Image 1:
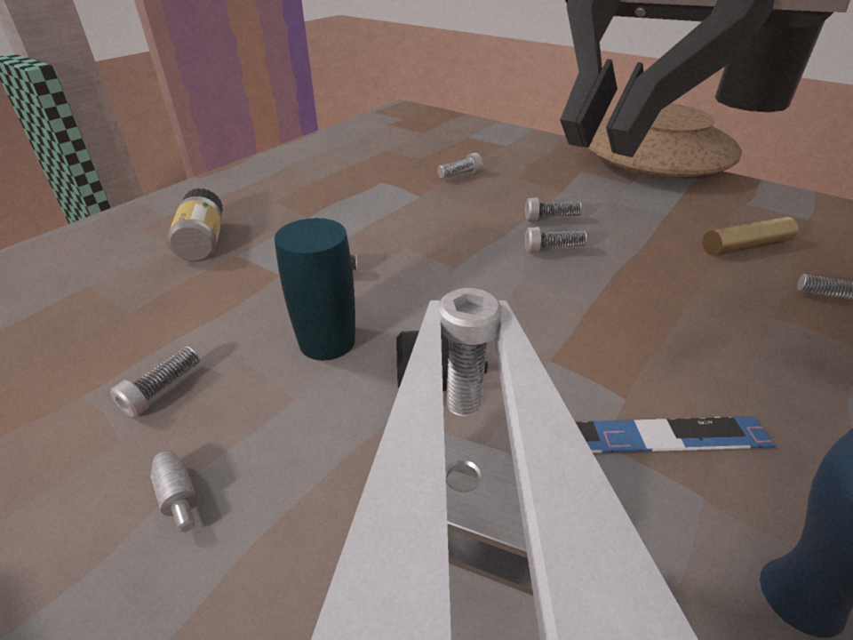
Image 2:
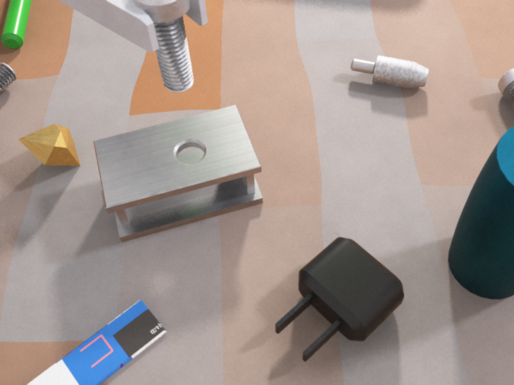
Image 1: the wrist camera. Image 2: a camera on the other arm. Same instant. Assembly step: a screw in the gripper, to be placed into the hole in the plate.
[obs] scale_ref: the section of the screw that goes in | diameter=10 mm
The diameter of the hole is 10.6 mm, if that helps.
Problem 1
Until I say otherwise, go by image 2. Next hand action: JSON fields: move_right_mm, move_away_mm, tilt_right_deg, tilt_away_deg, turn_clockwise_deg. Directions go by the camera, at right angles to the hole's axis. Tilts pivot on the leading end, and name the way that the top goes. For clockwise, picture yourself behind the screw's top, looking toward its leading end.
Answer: {"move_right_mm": -1.1, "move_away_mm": -0.5, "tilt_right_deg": 0, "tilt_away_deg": 0, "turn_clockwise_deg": 0}
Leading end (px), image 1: (463,404)
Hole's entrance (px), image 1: (462,475)
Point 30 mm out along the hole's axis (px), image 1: (467,414)
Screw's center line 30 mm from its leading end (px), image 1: (469,323)
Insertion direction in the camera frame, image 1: [0.00, 0.78, 0.62]
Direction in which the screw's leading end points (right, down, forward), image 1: [0.00, 0.78, 0.62]
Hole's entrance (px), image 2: (189,151)
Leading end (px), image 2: (178,82)
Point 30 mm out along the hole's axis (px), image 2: (177,93)
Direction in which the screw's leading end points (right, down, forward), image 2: [0.04, 0.57, 0.82]
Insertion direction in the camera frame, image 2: [0.04, 0.57, 0.82]
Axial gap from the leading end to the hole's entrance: 0.0344 m
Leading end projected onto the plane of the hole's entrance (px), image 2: (192,150)
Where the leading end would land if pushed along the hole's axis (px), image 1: (459,475)
